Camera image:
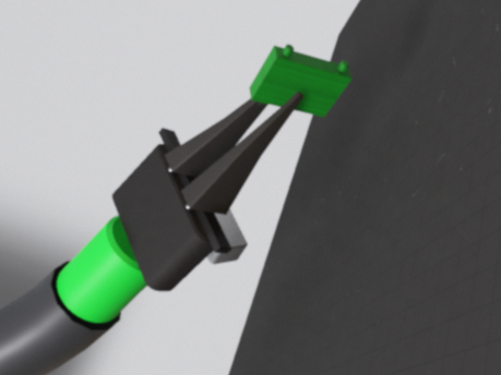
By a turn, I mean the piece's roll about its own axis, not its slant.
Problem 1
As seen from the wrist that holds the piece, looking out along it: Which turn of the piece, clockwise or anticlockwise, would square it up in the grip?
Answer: Clockwise
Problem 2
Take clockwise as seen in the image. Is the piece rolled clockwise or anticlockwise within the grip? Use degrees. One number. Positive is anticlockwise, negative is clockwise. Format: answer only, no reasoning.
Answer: -17
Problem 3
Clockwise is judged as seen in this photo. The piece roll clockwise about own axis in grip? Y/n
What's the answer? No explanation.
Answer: Yes
